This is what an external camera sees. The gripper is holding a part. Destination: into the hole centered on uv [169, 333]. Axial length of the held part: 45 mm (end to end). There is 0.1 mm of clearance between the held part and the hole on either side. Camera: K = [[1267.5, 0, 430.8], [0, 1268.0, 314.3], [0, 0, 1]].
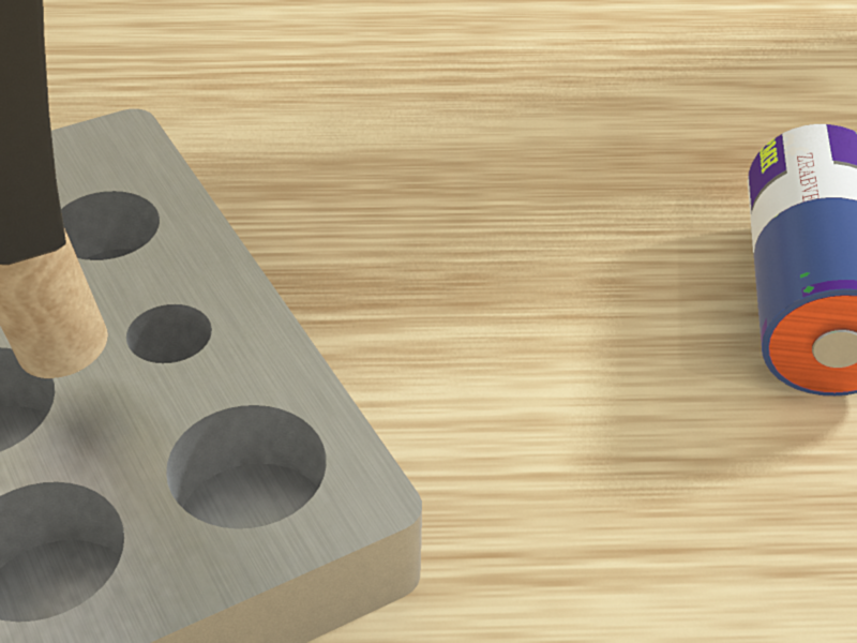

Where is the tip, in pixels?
(65, 350)

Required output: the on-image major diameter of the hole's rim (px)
86

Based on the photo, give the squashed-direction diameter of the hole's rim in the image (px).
58

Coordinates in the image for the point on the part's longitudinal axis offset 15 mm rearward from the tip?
(41, 297)

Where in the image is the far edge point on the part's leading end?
(61, 327)

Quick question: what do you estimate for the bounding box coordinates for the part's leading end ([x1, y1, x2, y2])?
[31, 325, 100, 377]

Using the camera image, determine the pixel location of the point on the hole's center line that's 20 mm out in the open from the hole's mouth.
(157, 262)

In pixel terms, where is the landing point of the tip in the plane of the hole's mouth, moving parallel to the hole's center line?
(75, 389)

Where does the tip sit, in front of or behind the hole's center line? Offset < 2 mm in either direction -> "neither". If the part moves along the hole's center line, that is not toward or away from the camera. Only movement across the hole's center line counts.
In front

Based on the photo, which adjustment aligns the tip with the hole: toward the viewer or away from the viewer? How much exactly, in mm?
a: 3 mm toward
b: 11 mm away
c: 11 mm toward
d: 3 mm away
b

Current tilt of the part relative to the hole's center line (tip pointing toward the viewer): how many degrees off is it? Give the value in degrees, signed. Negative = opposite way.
0

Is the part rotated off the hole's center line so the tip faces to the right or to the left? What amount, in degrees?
7° right
